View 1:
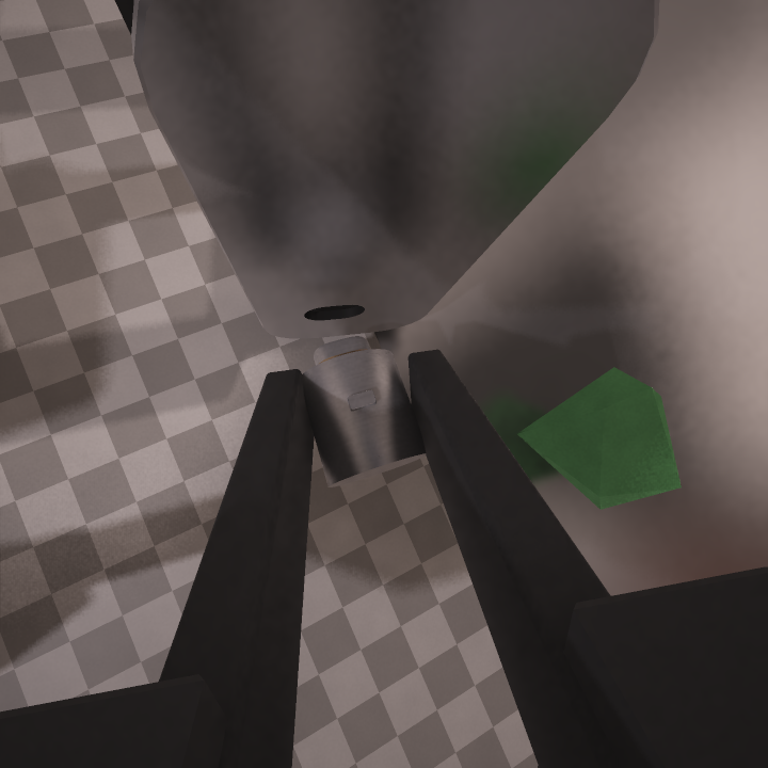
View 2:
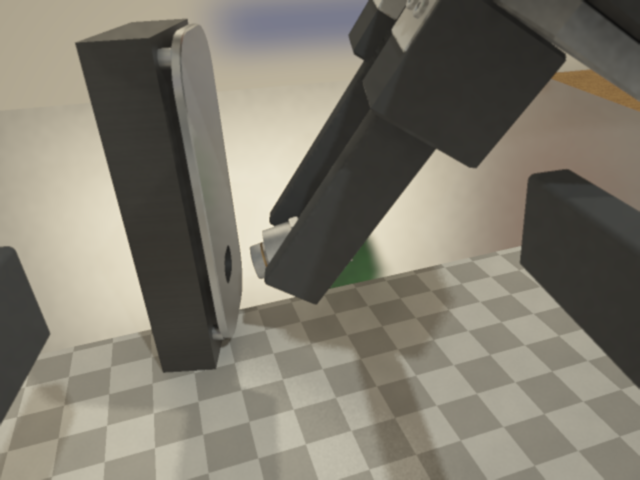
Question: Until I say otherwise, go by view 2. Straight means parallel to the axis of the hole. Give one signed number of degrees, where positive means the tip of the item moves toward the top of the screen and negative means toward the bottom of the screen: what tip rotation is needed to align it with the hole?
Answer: 15

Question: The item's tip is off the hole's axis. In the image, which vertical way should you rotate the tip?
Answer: Up
